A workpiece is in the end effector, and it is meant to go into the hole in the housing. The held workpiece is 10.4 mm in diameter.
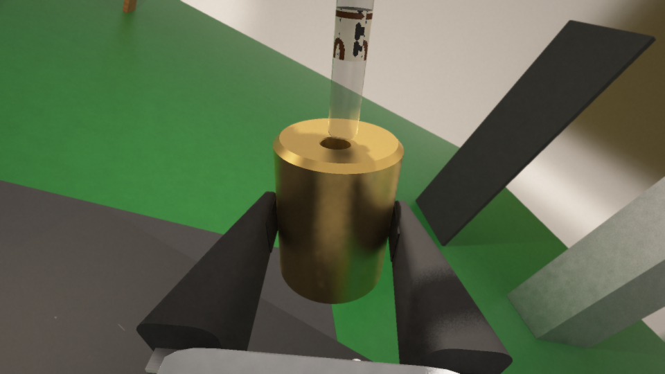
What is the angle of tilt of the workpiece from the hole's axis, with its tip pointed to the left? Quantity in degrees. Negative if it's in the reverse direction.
1.5

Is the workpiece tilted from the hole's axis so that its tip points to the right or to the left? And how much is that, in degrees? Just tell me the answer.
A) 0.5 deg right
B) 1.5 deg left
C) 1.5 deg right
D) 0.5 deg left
B

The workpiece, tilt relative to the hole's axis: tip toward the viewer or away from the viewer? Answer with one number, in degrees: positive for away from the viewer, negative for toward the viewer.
4.3

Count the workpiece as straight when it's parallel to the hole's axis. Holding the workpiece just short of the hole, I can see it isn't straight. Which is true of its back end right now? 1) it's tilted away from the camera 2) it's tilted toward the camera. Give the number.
2
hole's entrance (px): (335, 142)
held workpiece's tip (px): (342, 134)
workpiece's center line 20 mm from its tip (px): (348, 75)
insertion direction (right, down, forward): [-0.05, 0.86, 0.51]
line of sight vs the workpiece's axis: 65.0 deg
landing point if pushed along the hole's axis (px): (341, 142)
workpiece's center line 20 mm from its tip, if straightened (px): (346, 74)
